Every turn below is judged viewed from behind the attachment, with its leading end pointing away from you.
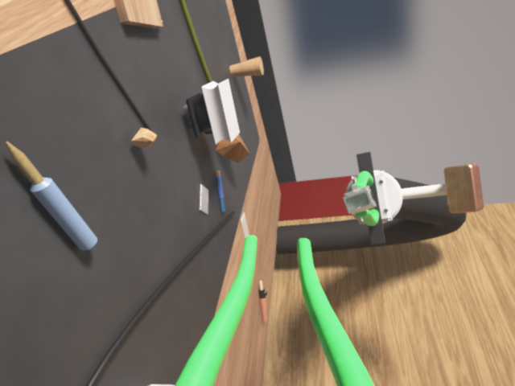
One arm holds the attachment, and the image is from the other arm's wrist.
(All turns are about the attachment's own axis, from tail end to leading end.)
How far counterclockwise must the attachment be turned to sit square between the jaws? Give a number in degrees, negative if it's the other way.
11
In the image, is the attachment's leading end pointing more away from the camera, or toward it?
Toward
